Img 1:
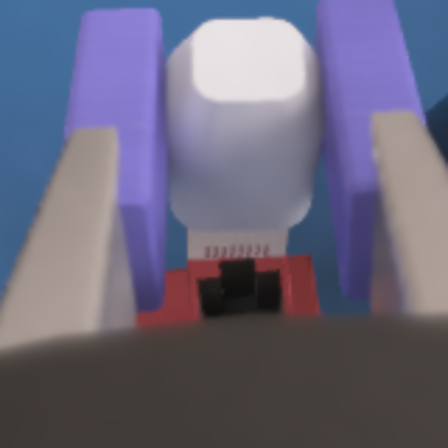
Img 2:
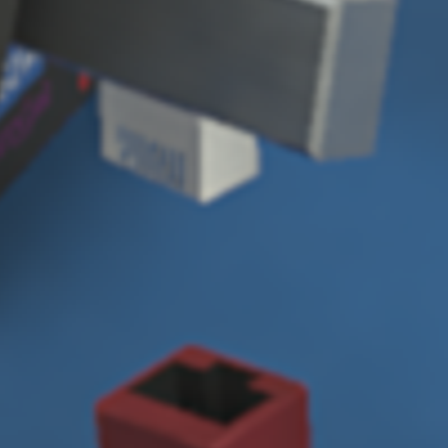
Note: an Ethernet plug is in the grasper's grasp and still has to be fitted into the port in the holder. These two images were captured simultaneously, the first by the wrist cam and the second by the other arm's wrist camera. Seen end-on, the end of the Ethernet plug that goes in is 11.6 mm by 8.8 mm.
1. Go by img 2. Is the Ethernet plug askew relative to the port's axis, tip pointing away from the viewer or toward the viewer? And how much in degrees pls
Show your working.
If it were straight, the Ethernet plug would be seen about 64° from end-on
It's seen about 61° from end-on
Its rear end leans 64 - 61 = 3° toward the viewer, so its tip points away from the viewer
Final answer: 3° away
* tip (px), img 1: (234, 232)
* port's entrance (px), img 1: (240, 297)
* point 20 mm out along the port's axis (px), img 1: (235, 239)
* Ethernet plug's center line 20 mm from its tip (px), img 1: (240, 154)
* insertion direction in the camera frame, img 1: [0.02, 0.59, 0.80]
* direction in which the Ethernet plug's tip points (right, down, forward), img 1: [-0.04, 0.60, 0.80]
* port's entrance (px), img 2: (200, 393)
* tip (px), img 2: (180, 167)
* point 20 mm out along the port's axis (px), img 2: (182, 188)
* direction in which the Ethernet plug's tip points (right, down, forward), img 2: [-0.04, 0.79, 0.61]
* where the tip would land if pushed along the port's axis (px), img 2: (200, 393)
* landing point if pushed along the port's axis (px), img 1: (240, 297)
